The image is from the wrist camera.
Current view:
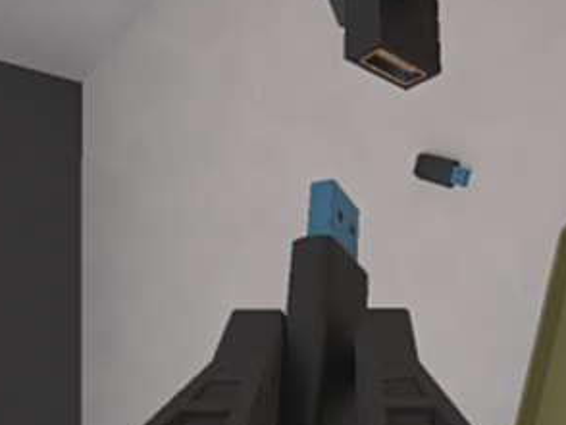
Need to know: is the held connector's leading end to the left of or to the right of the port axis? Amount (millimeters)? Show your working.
Tip at [336, 196], port at [393, 67]
Gap along the axis ≈ 28.2 mm
Pushed straight in, it lands at [337, 58]
Its miss has a component of 56.6 px to the left
Scale that way ≈ 5.19 px/mm
Offset = 56.6 / 5.19 = 10.9 mm
So: 10.9 mm left
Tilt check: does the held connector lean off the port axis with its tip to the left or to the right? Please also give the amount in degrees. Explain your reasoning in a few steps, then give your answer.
Tip at [336, 196]
30 mm back along its center line: [326, 360]
If it were straight, that would be at [334, 367]
The difference has a component of 7.0 px to the left
At about 6.25 px/mm, that's 7.0 / 6.25 = 1.1 mm
Its tail end leans asin(1.1 / 30) = 2° that way, so its tip points to the right
So: 2 deg right
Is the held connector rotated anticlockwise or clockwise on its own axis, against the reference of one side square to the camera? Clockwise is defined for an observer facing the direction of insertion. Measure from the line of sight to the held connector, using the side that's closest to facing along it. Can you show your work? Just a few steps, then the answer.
Across its tip, its midline runs from [324, 198] to [347, 194]
Square to the camera, that would run from [323, 195] to [348, 197]
So it's rolled about 25° anticlockwise
So: Anticlockwise
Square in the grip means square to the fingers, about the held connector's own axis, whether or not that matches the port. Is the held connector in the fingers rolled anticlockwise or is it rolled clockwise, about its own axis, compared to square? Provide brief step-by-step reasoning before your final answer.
Across its tip, its midline runs from [324, 198] to [347, 194]
Square in the fingers, that would run from [323, 195] to [348, 196]
So it's rolled about 22° anticlockwise
So: Anticlockwise
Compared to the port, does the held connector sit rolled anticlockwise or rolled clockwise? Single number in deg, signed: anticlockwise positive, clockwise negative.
-25
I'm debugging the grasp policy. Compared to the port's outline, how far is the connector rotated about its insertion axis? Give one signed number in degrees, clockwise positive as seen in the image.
25°
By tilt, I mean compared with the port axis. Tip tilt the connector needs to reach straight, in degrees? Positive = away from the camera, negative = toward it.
-8°
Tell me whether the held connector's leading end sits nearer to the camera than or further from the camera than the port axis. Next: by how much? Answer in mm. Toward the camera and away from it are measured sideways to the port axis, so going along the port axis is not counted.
3.4 mm nearer
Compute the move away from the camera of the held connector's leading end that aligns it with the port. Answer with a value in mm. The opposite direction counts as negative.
3.4
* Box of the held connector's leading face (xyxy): [310, 177, 360, 213]
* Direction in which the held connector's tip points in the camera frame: [0.01, -0.88, 0.47]
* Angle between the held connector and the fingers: 46 deg
